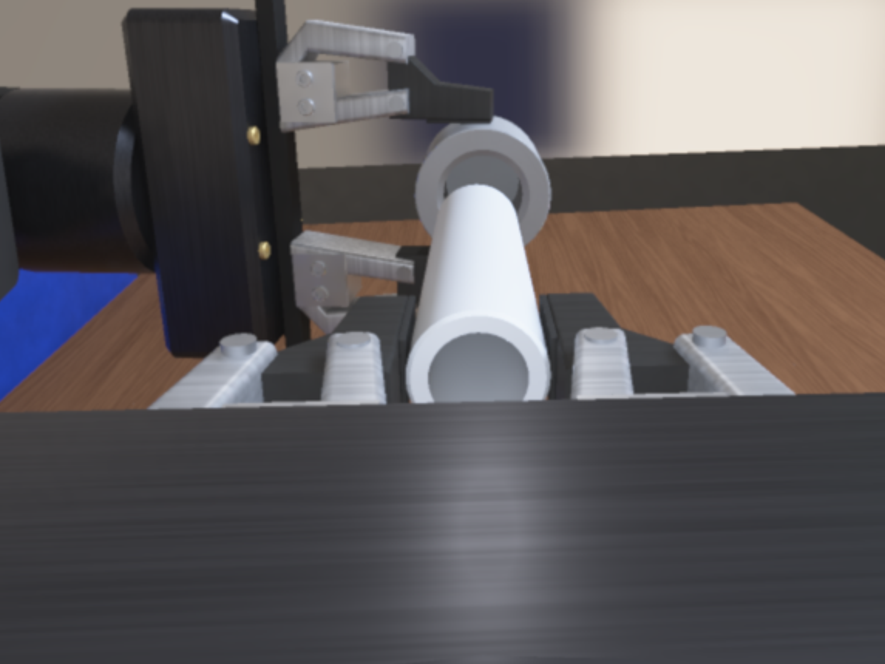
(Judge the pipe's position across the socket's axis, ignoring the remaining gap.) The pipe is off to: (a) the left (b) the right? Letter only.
a

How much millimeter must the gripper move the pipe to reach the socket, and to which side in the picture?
2.0 mm to the right

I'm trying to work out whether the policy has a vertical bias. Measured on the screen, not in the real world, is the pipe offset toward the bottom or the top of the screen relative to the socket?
Bottom
